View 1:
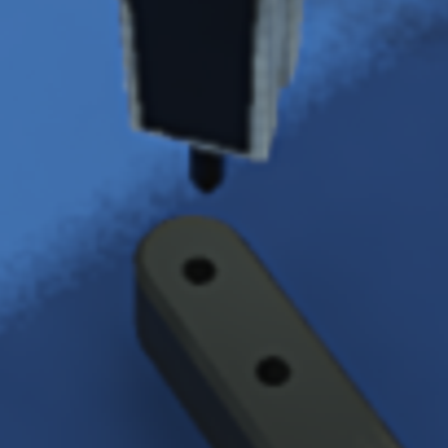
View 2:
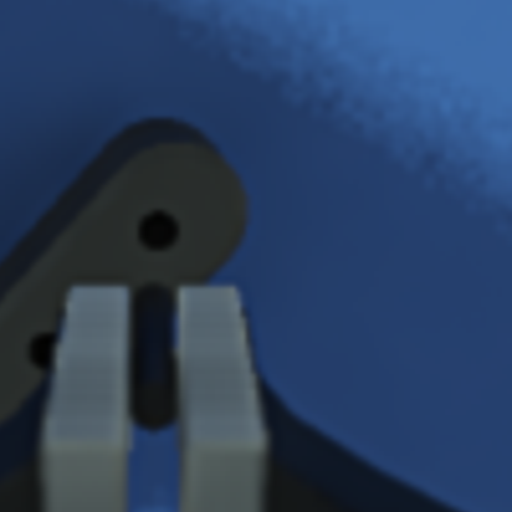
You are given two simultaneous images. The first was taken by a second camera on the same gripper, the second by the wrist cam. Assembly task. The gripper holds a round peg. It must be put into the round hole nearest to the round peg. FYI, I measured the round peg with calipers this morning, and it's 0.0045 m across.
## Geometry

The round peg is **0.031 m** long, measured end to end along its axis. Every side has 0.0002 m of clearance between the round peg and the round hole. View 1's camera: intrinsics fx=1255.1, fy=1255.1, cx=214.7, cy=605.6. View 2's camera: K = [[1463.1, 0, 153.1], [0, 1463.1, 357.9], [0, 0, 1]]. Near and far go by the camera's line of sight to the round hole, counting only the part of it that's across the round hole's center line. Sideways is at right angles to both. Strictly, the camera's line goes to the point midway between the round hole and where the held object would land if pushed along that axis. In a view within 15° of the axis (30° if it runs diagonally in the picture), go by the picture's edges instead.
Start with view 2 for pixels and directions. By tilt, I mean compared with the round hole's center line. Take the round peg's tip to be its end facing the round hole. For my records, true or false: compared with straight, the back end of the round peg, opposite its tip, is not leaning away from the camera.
True
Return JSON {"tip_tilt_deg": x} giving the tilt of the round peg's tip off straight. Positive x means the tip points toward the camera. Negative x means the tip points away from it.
{"tip_tilt_deg": -3}
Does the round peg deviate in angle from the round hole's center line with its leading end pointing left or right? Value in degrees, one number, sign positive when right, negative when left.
7
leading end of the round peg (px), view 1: x=207, y=188
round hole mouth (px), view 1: x=199, y=270
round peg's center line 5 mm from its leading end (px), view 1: x=206, y=163
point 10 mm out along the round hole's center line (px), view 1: x=201, y=222
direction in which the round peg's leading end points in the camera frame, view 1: [0.00, 0.29, 0.96]
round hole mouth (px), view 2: x=158, y=231
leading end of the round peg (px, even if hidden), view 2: x=153, y=295
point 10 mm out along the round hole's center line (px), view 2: x=169, y=255
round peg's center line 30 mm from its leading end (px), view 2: x=153, y=402
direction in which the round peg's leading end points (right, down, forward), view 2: [0.00, -0.34, 0.94]
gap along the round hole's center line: 20.0 mm
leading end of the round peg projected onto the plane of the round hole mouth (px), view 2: x=132, y=243
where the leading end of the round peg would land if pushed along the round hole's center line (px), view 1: x=202, y=289
